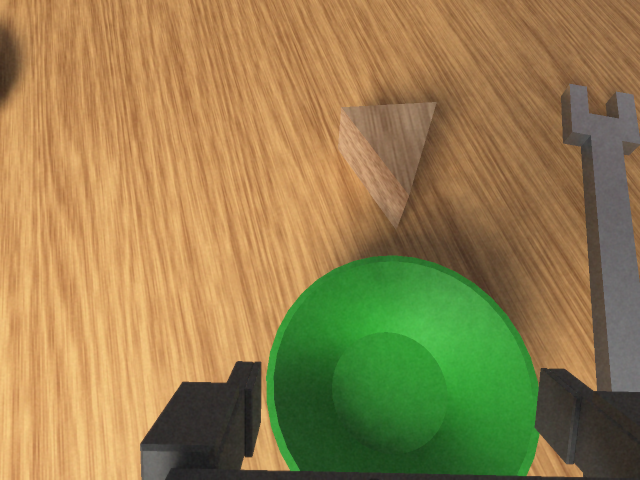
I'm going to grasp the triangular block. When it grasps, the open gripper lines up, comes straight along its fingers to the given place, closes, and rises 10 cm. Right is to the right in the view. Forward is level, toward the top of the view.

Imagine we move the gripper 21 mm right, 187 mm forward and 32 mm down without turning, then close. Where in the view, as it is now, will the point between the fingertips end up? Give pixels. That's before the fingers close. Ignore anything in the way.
(397, 82)

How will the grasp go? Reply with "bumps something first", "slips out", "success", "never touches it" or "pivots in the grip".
never touches it

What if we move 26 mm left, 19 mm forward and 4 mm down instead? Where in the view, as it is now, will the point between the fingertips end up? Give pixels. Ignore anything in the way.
(324, 342)

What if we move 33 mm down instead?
(385, 404)
